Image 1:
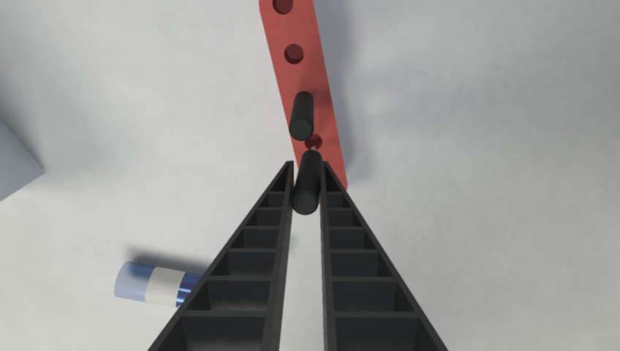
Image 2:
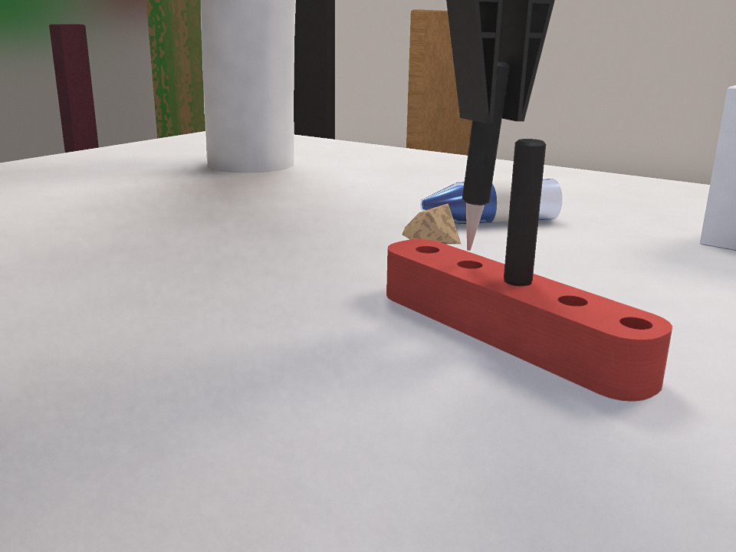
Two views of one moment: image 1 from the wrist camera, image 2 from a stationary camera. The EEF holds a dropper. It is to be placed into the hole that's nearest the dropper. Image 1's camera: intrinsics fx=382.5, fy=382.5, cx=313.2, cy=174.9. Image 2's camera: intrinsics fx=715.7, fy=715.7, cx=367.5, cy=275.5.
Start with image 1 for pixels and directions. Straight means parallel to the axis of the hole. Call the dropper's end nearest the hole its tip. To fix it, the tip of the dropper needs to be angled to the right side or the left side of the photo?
It needs to be angled to the left side.
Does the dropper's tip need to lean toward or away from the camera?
It needs to lean toward the camera.
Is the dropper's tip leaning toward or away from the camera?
It's leaning away from the camera.
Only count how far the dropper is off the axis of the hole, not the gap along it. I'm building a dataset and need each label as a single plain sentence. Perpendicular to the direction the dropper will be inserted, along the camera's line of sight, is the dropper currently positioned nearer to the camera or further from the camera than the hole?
It is positioned further from the camera.
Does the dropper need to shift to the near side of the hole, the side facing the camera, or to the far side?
near
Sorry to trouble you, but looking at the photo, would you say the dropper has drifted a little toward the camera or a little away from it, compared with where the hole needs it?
away
